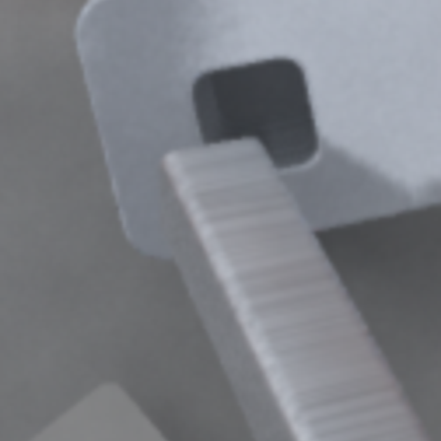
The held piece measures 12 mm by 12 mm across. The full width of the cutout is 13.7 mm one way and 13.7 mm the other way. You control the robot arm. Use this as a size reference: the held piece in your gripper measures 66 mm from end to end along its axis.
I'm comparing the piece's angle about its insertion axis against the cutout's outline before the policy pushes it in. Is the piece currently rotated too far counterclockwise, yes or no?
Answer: No.
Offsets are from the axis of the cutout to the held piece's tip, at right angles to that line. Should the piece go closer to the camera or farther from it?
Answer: Closer
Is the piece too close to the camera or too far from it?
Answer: Too far
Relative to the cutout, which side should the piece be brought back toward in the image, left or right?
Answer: Right
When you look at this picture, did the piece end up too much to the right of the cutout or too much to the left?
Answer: left
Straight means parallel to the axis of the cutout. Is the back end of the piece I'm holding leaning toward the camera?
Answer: No.
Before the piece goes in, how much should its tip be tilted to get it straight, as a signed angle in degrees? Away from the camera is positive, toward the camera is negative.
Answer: +18°
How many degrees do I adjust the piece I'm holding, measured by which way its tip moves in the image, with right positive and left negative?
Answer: 21°
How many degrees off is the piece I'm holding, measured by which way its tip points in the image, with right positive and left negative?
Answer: -21°
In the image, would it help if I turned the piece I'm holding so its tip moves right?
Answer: Yes
